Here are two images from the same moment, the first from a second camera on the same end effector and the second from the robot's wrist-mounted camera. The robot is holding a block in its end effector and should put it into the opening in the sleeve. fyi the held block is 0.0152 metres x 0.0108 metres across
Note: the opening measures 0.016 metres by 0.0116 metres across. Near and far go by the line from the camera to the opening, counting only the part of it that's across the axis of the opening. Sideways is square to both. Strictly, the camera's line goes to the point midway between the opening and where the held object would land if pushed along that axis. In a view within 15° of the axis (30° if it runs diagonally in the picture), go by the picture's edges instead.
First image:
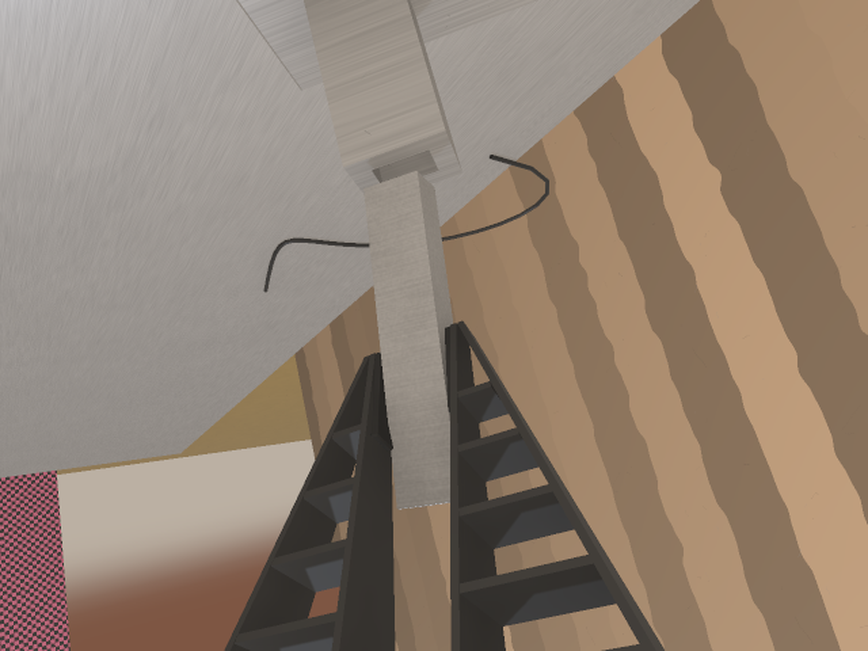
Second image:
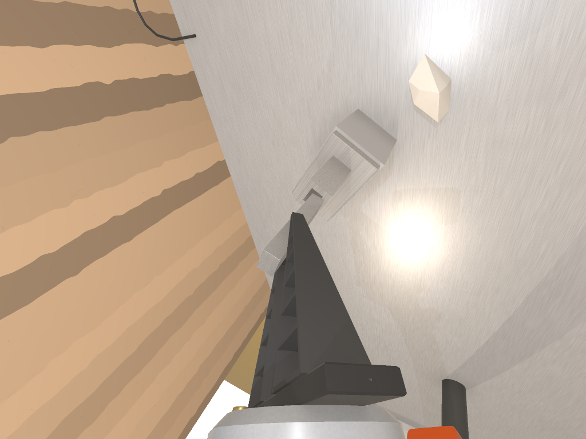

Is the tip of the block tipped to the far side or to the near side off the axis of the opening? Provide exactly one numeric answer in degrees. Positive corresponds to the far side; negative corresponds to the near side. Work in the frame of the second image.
7
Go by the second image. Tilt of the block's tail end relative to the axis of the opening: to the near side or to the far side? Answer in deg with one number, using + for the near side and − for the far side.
7
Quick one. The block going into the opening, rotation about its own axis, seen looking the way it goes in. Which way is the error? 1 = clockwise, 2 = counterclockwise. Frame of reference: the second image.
2
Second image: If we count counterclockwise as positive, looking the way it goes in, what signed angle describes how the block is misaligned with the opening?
11°
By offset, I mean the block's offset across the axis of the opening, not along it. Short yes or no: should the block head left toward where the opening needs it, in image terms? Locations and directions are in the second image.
Yes
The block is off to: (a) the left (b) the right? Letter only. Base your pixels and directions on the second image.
b
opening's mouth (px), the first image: [405, 170]
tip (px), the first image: [399, 188]
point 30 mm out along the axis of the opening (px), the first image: [433, 271]
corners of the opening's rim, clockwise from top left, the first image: [371, 170], [429, 149], [438, 170], [384, 189]
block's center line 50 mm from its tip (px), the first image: [422, 376]
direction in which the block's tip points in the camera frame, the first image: [-0.12, -0.95, 0.27]
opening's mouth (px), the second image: [312, 198]
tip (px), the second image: [314, 203]
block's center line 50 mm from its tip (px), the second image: [289, 235]
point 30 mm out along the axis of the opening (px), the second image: [296, 217]
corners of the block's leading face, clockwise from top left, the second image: [312, 193], [324, 199], [316, 213], [305, 207]
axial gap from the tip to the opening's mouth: 6.7 mm
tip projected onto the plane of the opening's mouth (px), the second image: [317, 199]
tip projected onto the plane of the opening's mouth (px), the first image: [393, 165]
